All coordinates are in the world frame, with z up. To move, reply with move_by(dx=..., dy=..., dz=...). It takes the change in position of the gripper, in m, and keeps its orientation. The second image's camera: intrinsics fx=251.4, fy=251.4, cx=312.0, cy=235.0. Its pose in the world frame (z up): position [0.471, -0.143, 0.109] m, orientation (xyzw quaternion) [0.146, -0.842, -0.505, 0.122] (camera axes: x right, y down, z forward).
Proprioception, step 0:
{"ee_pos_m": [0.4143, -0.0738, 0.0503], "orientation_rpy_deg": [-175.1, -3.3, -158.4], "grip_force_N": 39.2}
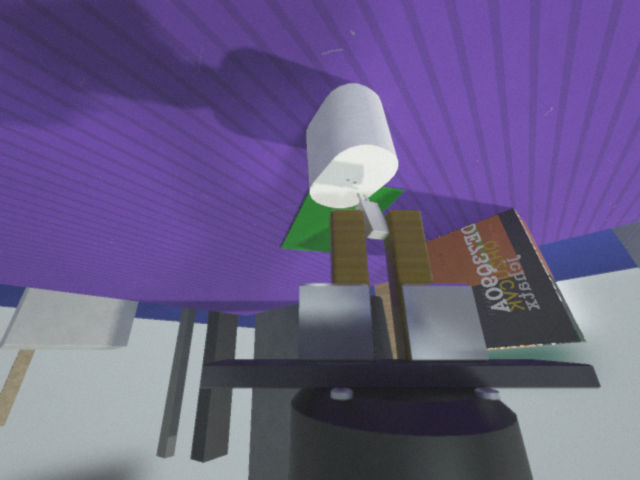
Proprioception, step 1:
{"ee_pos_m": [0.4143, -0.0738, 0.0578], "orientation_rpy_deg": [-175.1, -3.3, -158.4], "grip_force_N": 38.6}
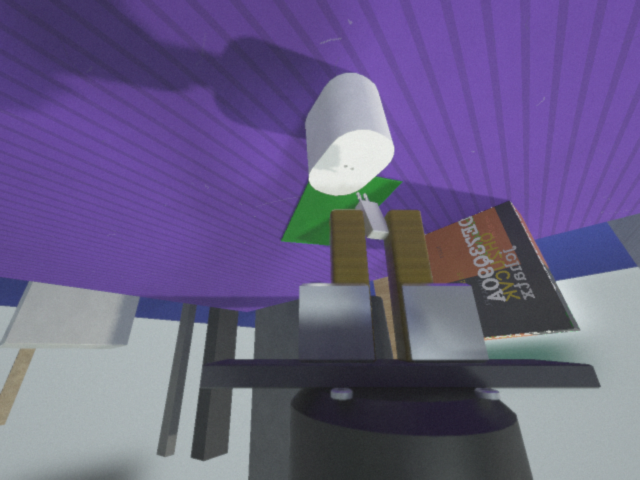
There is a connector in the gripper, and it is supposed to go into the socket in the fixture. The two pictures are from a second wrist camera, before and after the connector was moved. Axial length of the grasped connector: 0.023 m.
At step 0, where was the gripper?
[0.4143, -0.0738, 0.0503]

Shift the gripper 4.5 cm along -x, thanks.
move_by(dx=-0.0450, dy=0.0000, dz=0.0000)

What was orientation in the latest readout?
[-175.1, -3.3, -158.4]
